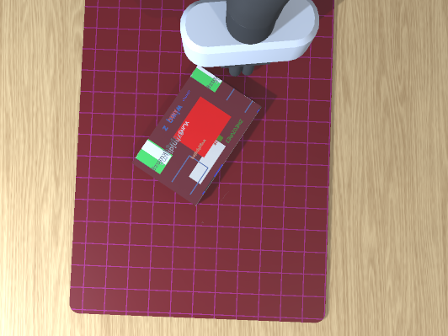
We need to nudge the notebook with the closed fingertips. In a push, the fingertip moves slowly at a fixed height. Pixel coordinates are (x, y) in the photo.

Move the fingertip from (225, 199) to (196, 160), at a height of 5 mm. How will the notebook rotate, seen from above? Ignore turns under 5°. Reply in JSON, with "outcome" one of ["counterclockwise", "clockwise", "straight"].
{"outcome": "clockwise"}

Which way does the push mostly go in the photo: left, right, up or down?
up
